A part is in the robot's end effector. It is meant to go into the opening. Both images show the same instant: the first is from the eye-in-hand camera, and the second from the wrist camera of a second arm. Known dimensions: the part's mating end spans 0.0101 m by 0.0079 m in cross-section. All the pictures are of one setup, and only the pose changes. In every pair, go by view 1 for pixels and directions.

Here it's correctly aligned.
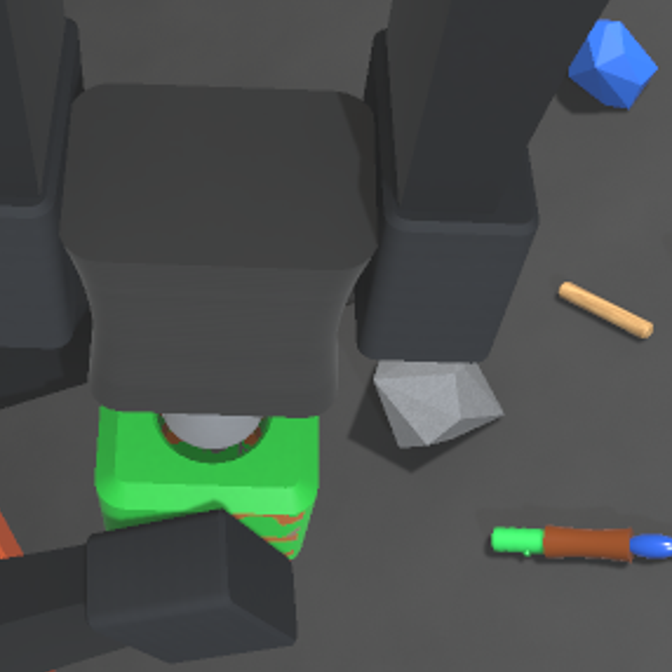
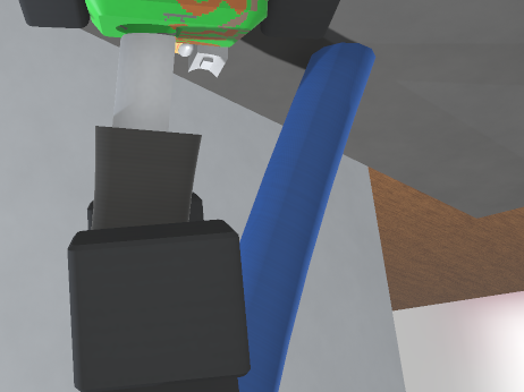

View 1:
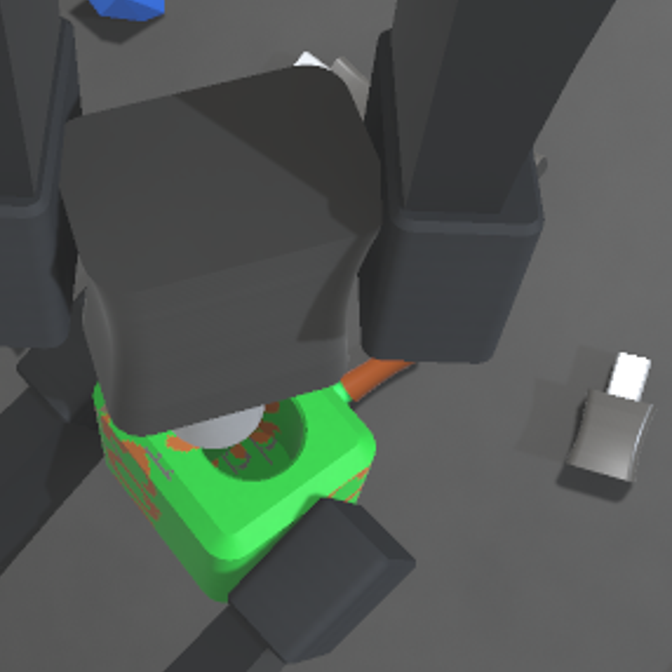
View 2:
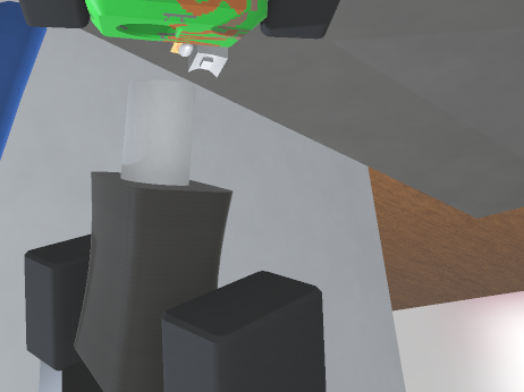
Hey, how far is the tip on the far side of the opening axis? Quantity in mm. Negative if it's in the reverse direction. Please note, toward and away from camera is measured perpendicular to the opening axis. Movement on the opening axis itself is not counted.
-1
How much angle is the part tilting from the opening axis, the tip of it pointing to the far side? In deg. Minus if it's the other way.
0
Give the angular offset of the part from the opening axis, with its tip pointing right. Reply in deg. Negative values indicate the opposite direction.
0
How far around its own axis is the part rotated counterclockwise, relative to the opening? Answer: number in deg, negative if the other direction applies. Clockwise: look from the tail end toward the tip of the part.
-20
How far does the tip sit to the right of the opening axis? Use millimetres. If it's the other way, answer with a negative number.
-4

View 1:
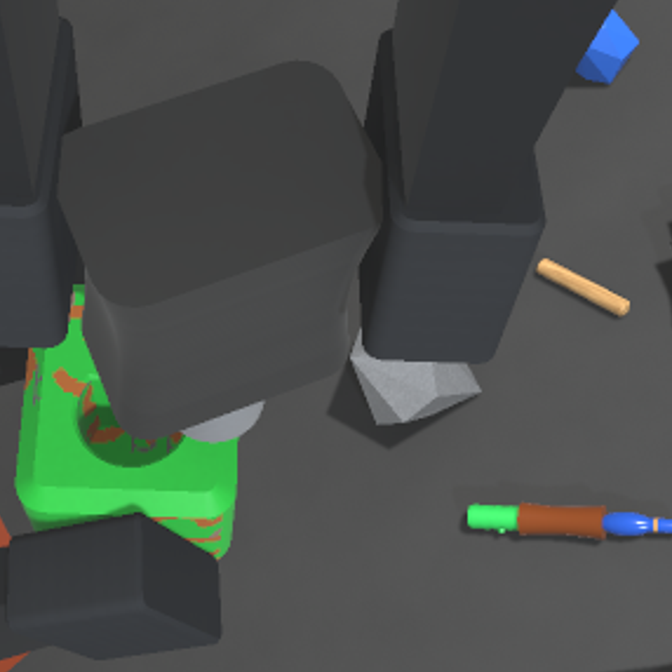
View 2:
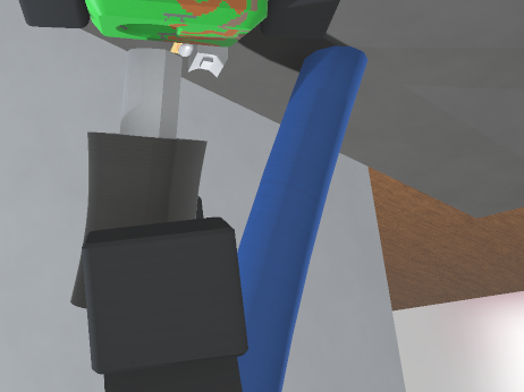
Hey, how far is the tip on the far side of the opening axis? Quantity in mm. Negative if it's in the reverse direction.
0
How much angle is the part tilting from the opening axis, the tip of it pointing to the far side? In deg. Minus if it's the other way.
0
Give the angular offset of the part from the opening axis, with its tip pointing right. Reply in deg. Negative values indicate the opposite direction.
0
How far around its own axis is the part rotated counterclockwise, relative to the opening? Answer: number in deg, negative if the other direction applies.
24
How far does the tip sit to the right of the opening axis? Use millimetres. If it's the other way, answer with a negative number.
8

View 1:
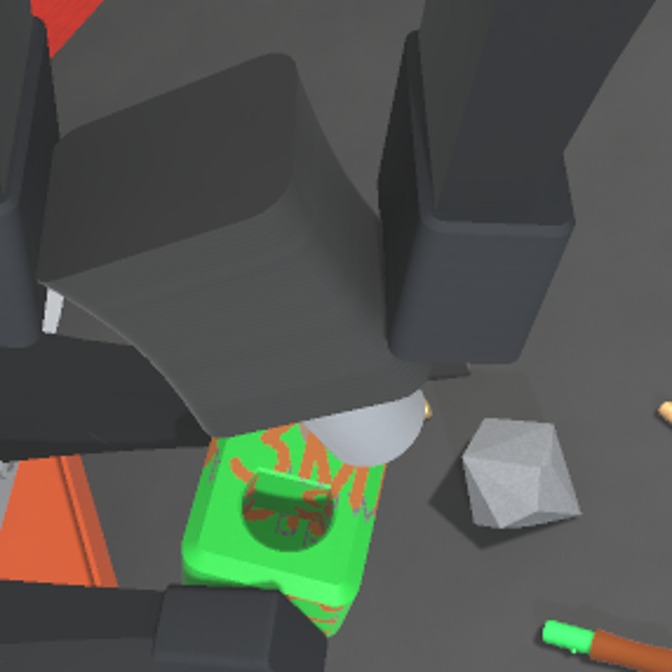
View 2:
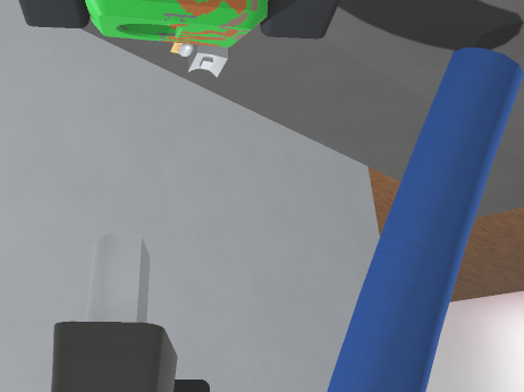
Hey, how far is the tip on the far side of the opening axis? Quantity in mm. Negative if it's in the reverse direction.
-1
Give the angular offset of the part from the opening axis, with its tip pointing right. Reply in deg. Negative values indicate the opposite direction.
32
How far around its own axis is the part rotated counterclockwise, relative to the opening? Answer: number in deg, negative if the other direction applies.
13
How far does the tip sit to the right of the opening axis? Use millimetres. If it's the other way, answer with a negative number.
6

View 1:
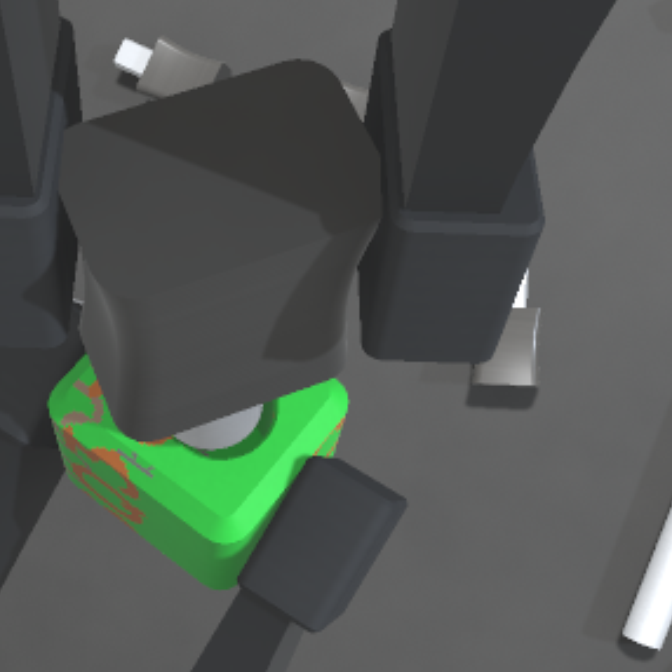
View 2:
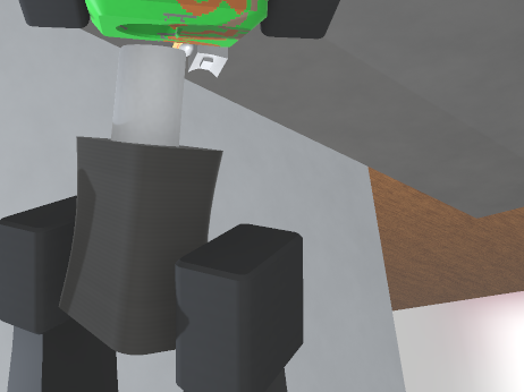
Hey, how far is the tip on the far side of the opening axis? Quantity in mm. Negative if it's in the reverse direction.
-1
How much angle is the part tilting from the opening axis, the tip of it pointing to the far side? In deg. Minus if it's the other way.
0
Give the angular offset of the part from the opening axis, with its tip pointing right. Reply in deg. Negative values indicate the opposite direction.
0
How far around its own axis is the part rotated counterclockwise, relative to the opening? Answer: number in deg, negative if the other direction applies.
-30
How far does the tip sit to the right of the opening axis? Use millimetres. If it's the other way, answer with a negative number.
-1

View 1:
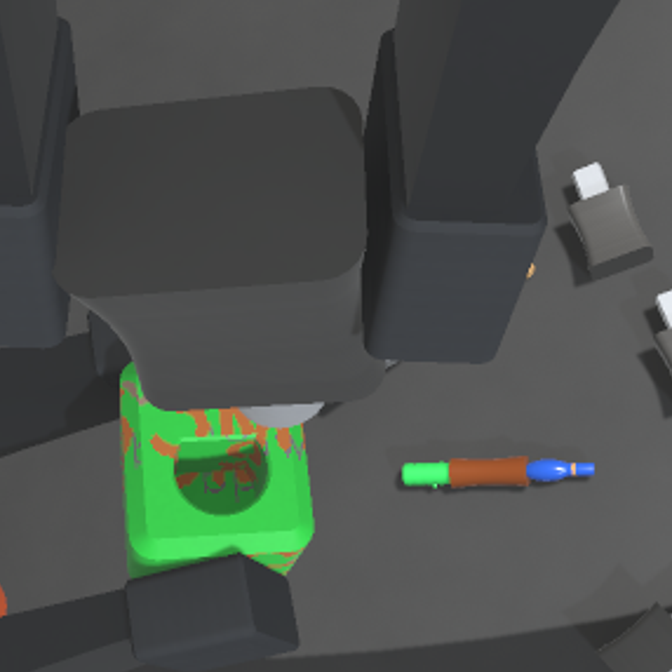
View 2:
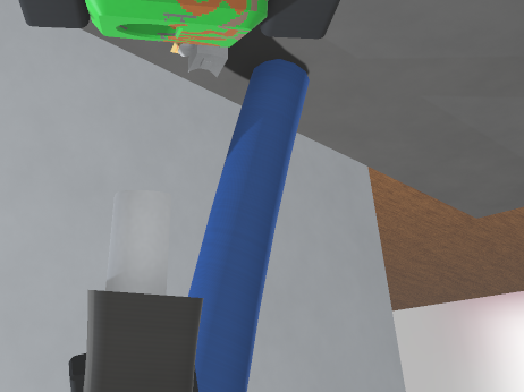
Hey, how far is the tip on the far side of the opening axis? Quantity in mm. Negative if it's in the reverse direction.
3
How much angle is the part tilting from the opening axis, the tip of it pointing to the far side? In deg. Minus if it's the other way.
6
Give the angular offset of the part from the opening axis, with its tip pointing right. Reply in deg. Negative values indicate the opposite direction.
14
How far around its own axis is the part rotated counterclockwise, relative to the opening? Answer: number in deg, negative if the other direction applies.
-5
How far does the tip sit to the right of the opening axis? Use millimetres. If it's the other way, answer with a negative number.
3
